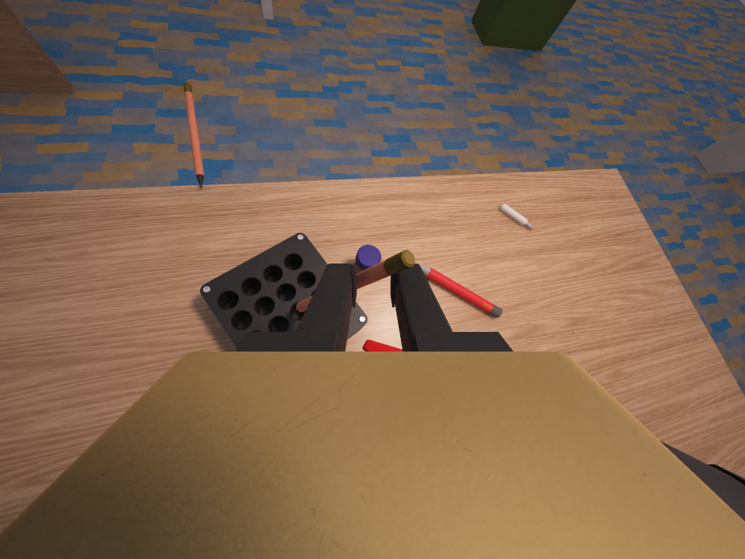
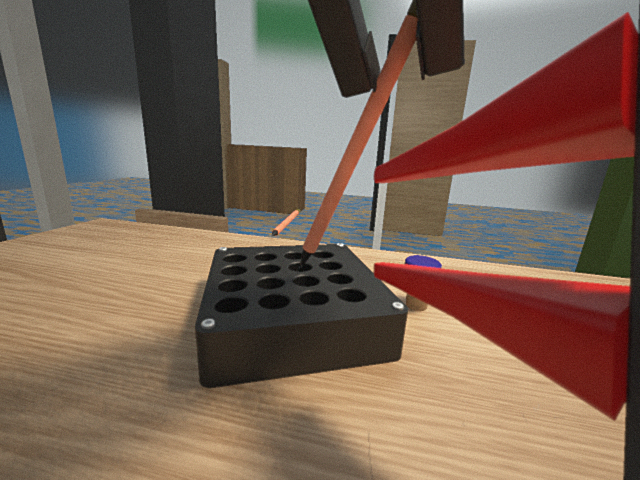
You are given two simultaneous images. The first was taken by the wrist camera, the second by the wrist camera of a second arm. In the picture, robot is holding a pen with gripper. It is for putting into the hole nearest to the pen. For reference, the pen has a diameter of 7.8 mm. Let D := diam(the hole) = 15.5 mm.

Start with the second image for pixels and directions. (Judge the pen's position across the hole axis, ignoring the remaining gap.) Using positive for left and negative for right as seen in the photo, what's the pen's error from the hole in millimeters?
+4 mm
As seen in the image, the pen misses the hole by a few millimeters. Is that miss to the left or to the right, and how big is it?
To the left, 4 mm
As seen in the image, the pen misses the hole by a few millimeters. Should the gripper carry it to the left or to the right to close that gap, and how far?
To the right, 4 mm
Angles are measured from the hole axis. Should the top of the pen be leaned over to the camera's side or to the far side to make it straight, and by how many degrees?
To the far side, 12.7 degrees.
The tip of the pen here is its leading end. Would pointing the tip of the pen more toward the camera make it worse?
No
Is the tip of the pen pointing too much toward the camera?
No
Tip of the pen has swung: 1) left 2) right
1
